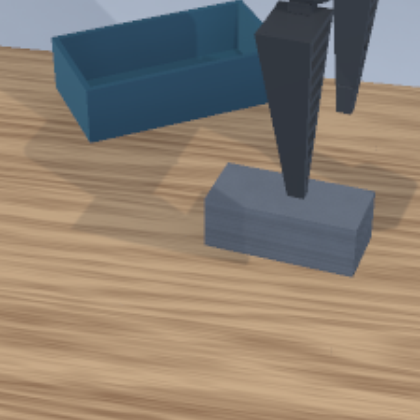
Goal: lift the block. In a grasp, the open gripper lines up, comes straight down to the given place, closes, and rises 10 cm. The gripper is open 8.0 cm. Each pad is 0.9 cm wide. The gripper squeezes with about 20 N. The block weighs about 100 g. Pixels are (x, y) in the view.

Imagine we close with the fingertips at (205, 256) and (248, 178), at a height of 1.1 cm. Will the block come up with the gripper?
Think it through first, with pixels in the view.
Way in: clear.
The fingers overlap it by 2.1 cm from their tips.
Width at the pads: 3.8 cm
Once gripped, the pads press on it head-on.
Weight: about 100 g
Center of mass: (288, 218), 3.6 cm horizontally from the middle of where it's gripped
The pads can hold that.
Answer: Yes
